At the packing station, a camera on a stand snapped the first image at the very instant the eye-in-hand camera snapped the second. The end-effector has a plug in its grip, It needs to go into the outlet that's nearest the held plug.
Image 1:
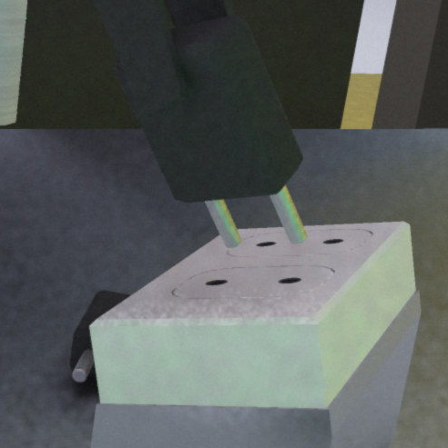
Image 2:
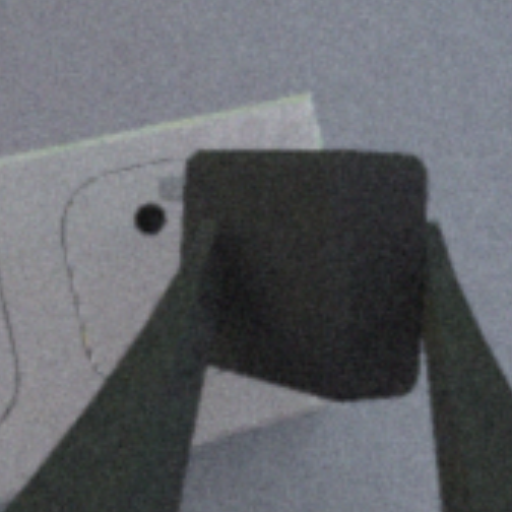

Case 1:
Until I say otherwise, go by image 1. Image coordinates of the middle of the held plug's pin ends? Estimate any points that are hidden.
(266, 242)
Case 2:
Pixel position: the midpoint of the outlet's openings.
(252, 281)
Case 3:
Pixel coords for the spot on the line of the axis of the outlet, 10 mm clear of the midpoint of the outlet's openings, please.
(248, 242)
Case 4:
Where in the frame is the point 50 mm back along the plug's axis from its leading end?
(186, 65)
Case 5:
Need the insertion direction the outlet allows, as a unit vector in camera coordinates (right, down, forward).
[0.15, 0.97, 0.20]
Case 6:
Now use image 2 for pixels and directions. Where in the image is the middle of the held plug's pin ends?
(164, 246)
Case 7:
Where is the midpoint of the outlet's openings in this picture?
(162, 273)
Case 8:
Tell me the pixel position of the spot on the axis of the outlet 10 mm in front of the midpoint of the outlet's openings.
(170, 273)
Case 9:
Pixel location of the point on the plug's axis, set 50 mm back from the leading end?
(352, 271)
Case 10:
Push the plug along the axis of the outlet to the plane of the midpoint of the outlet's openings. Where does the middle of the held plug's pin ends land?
(157, 247)
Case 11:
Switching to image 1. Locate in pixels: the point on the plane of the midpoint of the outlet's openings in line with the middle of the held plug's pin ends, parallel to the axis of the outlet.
(270, 281)
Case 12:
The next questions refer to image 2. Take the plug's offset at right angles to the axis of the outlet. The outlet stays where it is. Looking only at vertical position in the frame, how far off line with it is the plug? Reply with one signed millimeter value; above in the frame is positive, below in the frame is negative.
+4.5 mm
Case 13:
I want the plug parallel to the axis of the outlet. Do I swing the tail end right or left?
left
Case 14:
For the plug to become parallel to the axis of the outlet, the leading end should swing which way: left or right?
right
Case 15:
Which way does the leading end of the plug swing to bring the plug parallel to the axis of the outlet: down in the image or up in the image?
down
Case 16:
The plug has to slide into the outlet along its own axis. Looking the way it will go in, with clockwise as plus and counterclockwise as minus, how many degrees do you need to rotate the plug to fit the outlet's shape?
-14°
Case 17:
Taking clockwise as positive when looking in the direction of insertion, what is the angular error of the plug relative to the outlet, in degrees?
14°
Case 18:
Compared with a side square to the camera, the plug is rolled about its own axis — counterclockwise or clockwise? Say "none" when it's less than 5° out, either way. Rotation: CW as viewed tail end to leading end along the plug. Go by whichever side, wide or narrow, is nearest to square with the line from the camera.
counterclockwise
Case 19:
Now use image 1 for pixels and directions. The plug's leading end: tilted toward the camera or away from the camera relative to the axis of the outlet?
away
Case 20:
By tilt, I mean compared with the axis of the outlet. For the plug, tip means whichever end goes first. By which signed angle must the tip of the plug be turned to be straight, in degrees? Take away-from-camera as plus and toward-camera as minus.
-16°
